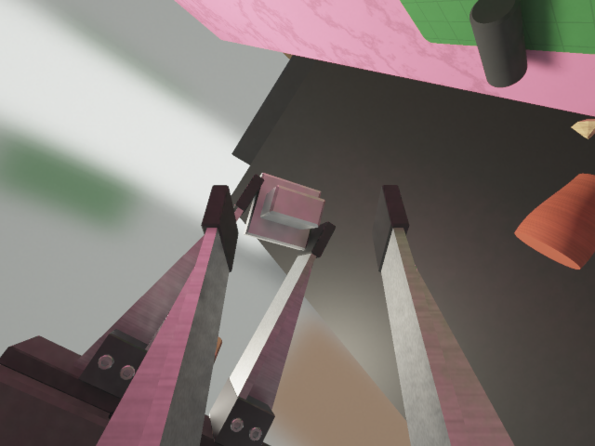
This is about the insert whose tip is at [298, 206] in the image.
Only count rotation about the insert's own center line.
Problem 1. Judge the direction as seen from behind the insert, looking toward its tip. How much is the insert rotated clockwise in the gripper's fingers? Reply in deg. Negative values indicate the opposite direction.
16
